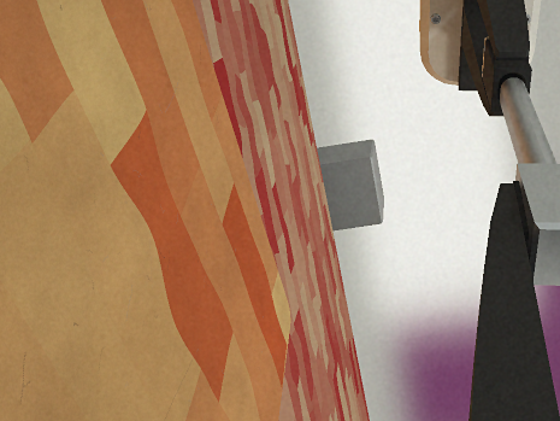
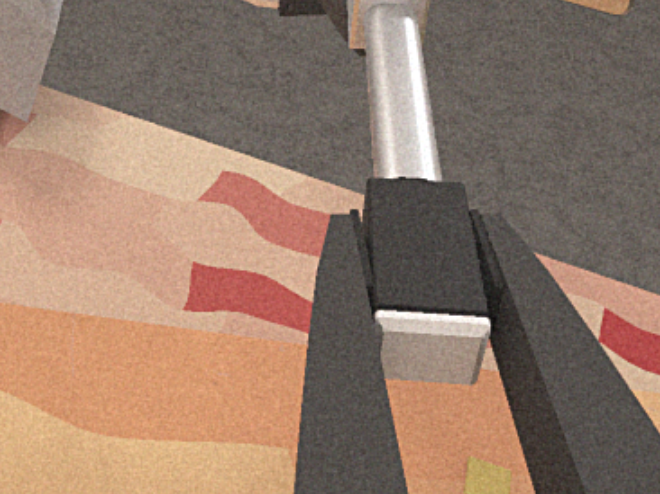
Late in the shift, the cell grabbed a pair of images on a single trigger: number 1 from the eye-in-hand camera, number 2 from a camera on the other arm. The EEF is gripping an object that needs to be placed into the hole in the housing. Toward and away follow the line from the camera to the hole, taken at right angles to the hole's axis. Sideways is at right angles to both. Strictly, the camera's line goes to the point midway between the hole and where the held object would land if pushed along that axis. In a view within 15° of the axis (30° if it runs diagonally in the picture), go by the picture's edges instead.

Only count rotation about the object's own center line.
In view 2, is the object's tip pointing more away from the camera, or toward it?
Toward
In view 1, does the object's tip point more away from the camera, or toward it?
Away
